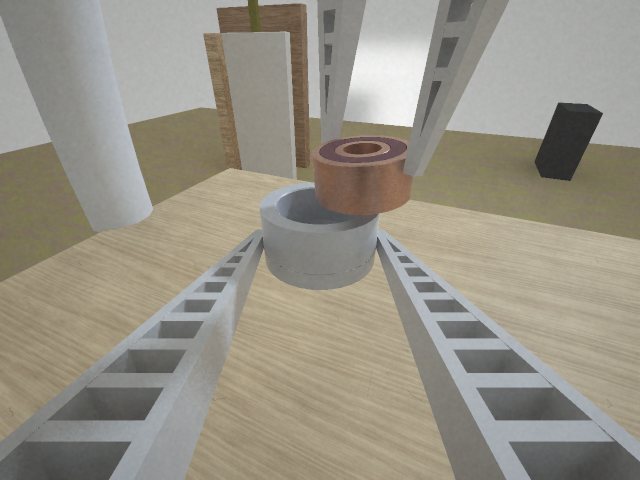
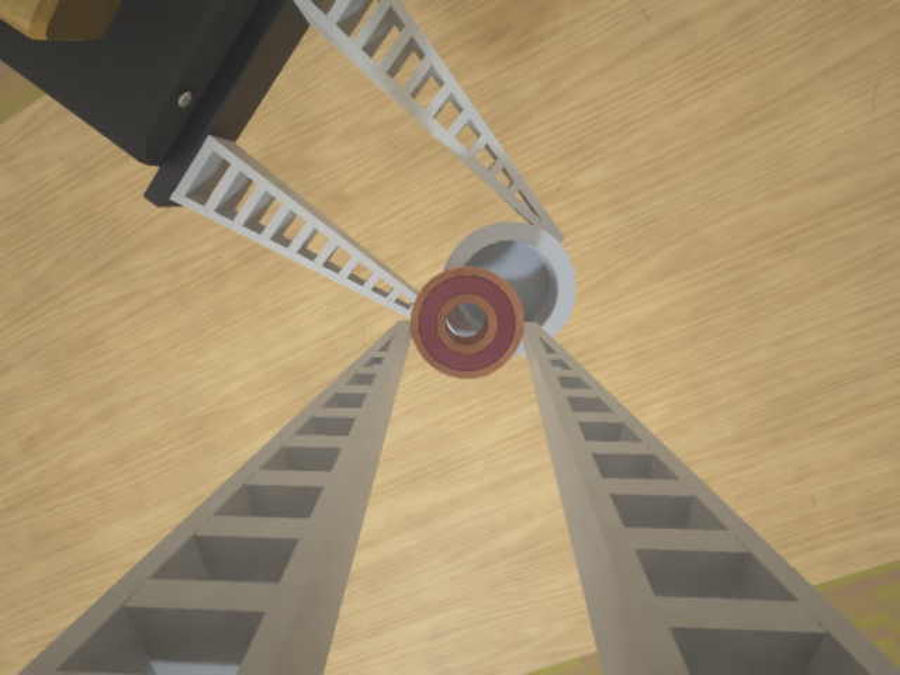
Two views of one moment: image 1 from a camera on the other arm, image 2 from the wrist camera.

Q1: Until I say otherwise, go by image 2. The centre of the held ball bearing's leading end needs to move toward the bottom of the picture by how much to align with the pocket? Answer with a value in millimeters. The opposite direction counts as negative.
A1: -7.9
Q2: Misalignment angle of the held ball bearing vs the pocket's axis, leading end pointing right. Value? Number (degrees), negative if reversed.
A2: -2
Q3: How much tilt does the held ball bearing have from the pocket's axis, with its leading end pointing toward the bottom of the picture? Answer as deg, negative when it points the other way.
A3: 5
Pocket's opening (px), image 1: (320, 203)
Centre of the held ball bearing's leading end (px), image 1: (362, 192)
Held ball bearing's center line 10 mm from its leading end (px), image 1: (362, 165)
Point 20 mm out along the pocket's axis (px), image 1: (320, 150)
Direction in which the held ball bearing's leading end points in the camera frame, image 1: [0.08, 0.84, 0.54]
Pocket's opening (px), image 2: (507, 291)
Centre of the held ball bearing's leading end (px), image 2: (465, 317)
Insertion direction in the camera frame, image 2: [0.04, -0.25, 0.97]
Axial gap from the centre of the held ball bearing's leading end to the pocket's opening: 6.7 mm
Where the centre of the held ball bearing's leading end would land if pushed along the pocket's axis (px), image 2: (465, 314)
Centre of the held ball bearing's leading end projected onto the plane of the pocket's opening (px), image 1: (361, 209)
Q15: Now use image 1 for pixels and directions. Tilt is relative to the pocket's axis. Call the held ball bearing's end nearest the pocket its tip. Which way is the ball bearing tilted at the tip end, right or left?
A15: Right
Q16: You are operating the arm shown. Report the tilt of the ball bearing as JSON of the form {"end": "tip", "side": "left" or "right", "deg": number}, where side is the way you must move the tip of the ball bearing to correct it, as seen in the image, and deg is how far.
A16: {"end": "tip", "side": "left", "deg": 5}
